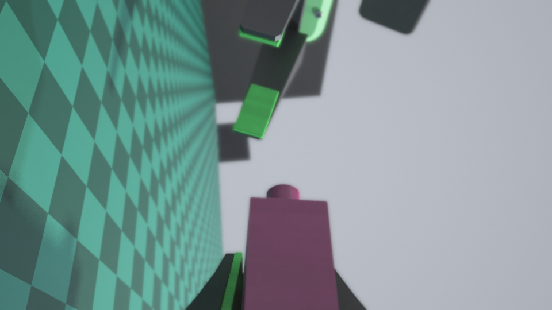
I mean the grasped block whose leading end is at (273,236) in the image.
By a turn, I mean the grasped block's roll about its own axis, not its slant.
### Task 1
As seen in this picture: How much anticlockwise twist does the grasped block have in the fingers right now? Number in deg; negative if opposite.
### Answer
-6

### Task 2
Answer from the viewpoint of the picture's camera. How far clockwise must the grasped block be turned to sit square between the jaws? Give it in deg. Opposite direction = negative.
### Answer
-6

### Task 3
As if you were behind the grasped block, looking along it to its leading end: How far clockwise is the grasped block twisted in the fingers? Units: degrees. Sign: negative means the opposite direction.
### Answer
6

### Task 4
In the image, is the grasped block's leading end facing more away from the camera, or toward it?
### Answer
away

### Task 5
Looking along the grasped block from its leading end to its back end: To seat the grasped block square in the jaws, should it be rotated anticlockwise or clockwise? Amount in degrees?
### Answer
clockwise, 6°
